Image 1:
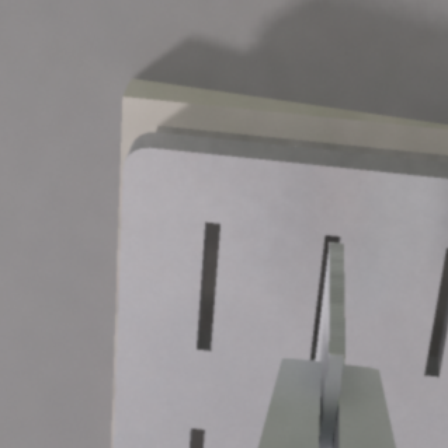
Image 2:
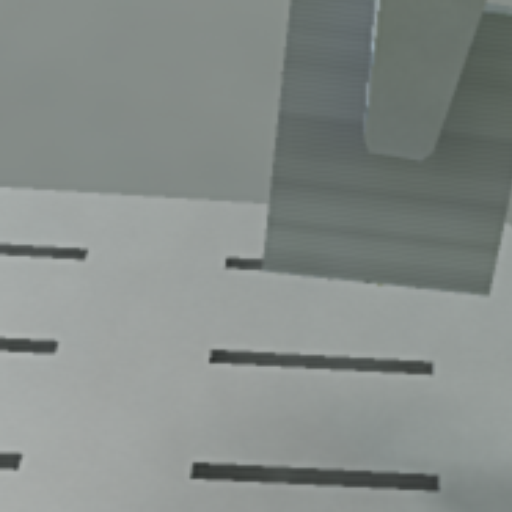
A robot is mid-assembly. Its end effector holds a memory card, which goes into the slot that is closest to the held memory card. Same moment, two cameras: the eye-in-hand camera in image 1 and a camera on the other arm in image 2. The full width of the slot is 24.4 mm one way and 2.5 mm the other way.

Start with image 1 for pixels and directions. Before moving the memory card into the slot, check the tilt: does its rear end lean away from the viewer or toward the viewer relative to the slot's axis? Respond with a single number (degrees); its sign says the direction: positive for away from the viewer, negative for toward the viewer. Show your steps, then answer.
Leading end at [328, 312]
30 mm back along its center line: [327, 425]
If it were straight, that would be at [321, 435]
The difference has a component of 10.6 px toward the viewer
At about 6.14 px/mm, that's 10.6 / 6.14 = 1.7 mm
Its rear end leans asin(1.7 / 30) = 3° that way, so its leading end points away from the viewer
So: -3
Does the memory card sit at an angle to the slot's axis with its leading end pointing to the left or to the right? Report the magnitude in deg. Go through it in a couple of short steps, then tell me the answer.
Leading end at [328, 312]
30 mm back along its center line: [327, 425]
If it were straight, that would be at [321, 435]
The difference has a component of 4.7 px to the right
At about 7.71 px/mm, that's 4.7 / 7.71 = 0.6 mm
Its rear end leans asin(0.6 / 30) = 1° that way, so its leading end points to the left
So: 1 degree left
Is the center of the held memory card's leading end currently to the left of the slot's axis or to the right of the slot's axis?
right
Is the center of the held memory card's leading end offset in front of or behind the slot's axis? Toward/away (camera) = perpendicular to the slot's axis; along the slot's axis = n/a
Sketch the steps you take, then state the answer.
Image 1: leading end at [328, 312], slot at [324, 301]
Image 2: leading end at [376, 279], slot at [322, 362]
Let g be the gap along the axis, d the offset away from image 1's camera, and s the offset to the right in image 1
s ≈ 0.6 mm
In image 1 it looks 1.7 mm out along the axis: 0.53 g + 0.85 d = 1.7
In image 2 it looks 9.0 mm out along the axis: 0.8 g - 0.04 d - 0.59 s = 9.0
Solving: g = 11.4 mm, d = -5.1 mm
So: in front
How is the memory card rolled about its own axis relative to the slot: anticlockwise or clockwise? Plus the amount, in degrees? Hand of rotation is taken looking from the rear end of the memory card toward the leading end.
0 degrees
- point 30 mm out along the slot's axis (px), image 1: [318, 413]
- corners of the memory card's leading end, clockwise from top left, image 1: [329, 241], [343, 242], [326, 380], [313, 379]
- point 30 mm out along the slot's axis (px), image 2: [338, 116]
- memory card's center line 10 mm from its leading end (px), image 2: [389, 198]
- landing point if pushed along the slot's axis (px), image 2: [368, 366]
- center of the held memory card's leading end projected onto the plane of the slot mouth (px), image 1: [330, 274]
